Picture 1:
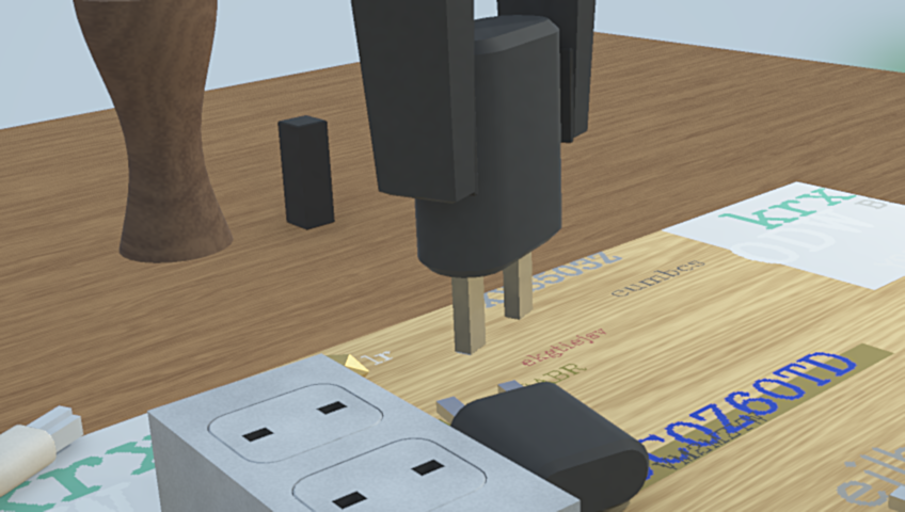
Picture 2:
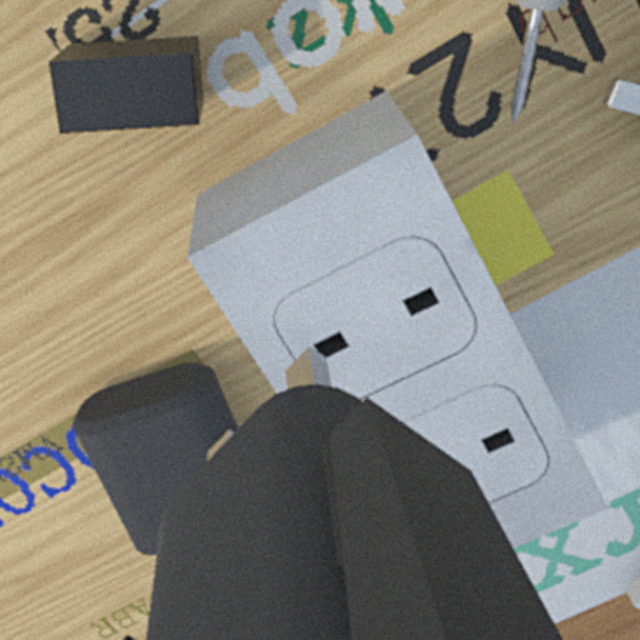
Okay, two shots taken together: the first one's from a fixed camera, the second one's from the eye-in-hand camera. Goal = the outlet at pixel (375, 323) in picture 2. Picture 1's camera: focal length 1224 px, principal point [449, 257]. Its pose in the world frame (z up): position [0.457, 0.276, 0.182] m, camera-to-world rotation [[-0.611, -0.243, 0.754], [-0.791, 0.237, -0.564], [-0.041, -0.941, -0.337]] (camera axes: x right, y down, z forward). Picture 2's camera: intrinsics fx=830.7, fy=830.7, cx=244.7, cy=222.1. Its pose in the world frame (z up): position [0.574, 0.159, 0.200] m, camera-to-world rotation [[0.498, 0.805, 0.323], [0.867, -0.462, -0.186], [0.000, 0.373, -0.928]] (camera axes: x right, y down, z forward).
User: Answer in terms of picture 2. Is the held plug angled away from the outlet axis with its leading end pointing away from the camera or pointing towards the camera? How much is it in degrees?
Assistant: 1° towards
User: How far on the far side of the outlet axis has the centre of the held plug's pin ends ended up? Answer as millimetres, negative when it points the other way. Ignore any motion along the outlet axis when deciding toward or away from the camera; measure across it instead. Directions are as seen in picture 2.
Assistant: -8.9
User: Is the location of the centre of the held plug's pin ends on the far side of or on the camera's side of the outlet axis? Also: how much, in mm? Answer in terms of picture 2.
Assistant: 8.9 mm to the camera's side
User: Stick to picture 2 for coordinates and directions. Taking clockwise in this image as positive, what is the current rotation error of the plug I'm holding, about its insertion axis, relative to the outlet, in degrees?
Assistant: -22°
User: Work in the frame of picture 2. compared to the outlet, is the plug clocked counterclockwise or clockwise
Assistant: counterclockwise
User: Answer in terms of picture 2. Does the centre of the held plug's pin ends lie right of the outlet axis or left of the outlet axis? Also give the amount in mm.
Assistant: 23.8 mm left
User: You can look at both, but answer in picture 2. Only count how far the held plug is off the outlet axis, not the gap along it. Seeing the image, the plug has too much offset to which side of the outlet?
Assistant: The left
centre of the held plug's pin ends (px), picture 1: [495, 331]
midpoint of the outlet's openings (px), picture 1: [389, 483]
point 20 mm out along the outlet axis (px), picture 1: [384, 405]
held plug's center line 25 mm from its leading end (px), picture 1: [491, 222]
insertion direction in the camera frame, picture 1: [0.04, 0.94, 0.34]
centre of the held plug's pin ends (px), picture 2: [265, 404]
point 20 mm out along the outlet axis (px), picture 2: [390, 373]
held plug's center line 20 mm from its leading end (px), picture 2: [268, 481]
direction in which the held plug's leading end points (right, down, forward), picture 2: [0.00, -0.39, 0.92]
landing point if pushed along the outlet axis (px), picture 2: [261, 306]
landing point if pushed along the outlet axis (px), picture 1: [500, 481]
